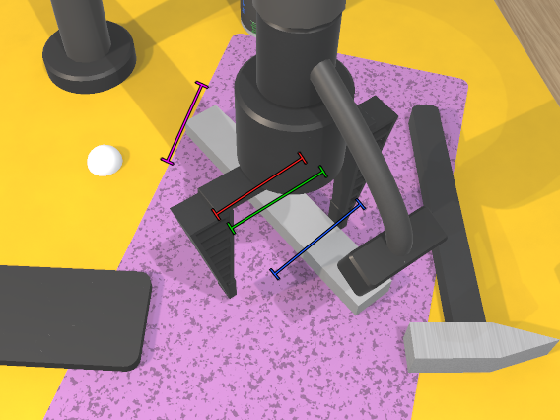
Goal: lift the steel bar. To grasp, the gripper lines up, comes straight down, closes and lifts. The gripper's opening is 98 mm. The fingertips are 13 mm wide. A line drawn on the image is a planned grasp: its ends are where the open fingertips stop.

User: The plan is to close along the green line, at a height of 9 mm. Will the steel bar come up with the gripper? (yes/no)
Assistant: yes
